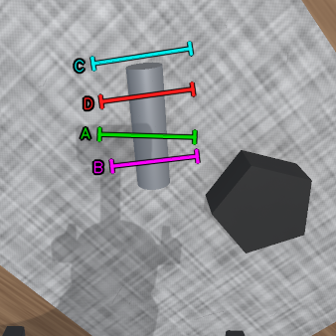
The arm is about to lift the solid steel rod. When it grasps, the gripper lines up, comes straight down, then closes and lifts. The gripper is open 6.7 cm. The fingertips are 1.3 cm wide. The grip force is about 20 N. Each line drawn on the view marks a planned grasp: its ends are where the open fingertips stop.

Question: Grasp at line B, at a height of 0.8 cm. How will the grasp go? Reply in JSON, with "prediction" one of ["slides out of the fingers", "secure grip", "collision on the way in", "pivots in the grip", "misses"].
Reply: {"prediction": "secure grip"}
